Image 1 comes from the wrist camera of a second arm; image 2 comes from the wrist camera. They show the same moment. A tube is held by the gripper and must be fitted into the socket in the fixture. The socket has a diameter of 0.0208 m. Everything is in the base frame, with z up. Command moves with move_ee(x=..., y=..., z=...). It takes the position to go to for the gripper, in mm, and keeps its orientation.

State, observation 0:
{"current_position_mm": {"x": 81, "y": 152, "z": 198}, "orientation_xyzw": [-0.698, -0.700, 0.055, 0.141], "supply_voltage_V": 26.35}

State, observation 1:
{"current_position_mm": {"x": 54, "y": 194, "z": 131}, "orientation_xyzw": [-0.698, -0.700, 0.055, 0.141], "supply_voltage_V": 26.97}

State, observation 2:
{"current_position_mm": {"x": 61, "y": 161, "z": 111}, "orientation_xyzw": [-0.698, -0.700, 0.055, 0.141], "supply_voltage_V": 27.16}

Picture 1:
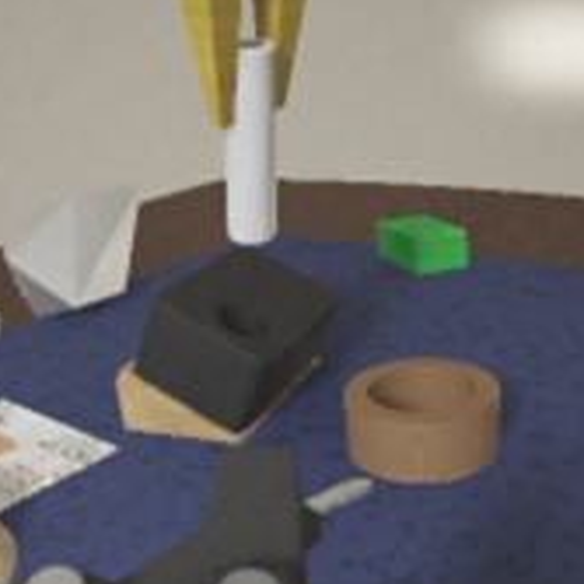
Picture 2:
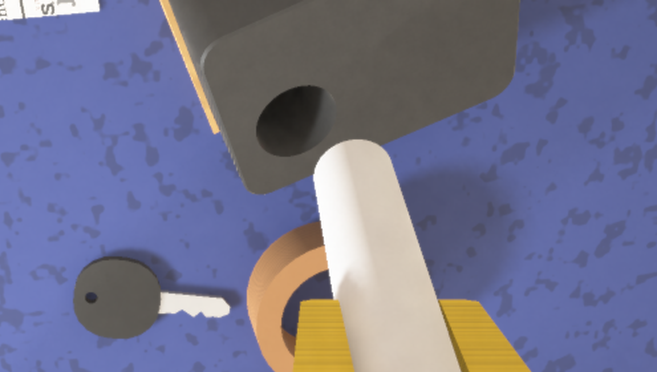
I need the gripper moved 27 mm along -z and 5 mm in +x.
move_ee(x=66, y=161, z=84)

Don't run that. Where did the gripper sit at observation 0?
{"x": 81, "y": 152, "z": 198}
